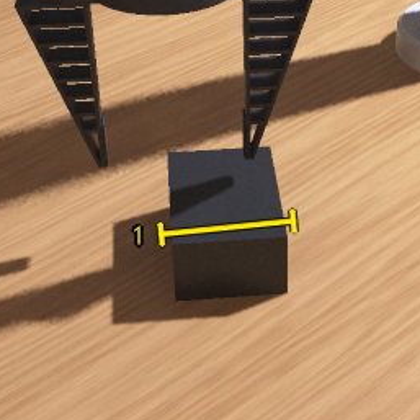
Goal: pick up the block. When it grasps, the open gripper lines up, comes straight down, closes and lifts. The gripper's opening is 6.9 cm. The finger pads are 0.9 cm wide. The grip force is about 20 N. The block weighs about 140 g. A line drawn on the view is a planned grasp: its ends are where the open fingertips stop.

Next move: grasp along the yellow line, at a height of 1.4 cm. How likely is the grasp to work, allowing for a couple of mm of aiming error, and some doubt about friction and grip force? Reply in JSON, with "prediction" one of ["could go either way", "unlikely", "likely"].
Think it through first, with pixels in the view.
Open fingertips: (161, 234) and (293, 220)
Way in: clear.
The fingers overlap it by 2.1 cm from their tips.
Width at the pads: 5.5 cm
Once gripped, the pads press on it head-on.
Weight: about 140 g
Center of mass: (224, 220), 0.3 cm horizontally from the middle of where it's gripped
The pads can hold that.
Answer: {"prediction": "likely"}
